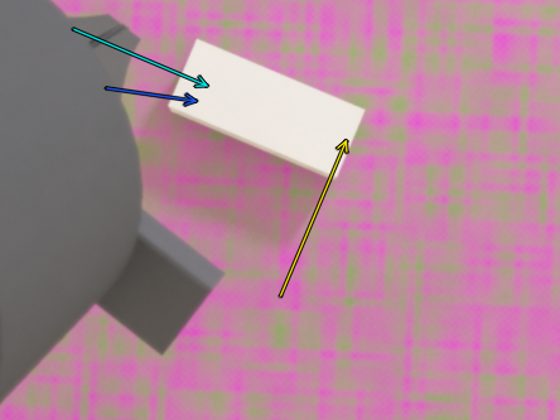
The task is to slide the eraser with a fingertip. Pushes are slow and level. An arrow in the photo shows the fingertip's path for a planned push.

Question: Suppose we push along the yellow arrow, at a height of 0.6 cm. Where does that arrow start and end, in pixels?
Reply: From (280, 296) to (346, 141)

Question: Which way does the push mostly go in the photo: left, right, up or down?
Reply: up

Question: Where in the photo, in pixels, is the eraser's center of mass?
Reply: (266, 110)

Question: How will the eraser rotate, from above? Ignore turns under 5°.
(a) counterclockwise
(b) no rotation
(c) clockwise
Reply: a
